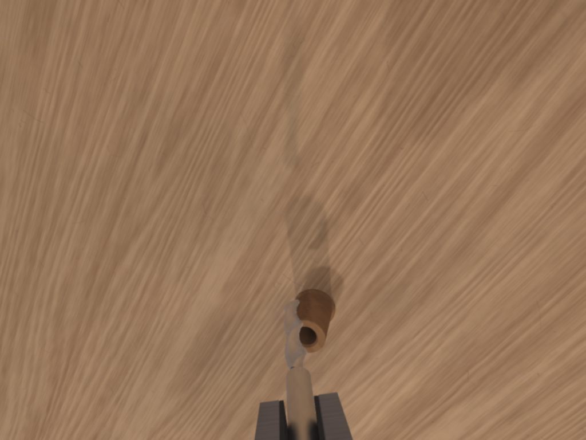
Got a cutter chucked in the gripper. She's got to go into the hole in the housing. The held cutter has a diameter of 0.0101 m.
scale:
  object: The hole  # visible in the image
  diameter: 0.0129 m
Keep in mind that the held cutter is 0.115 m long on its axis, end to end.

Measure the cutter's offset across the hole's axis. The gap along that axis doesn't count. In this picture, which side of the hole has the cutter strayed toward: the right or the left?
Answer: It has strayed toward the left.
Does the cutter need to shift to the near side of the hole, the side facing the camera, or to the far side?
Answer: far
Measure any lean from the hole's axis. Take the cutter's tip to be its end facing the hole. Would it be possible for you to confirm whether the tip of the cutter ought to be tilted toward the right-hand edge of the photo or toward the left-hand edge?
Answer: It ought to be tilted toward the right-hand edge.
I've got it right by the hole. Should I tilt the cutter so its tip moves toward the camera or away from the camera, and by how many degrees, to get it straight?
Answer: Tip toward the camera, 11°
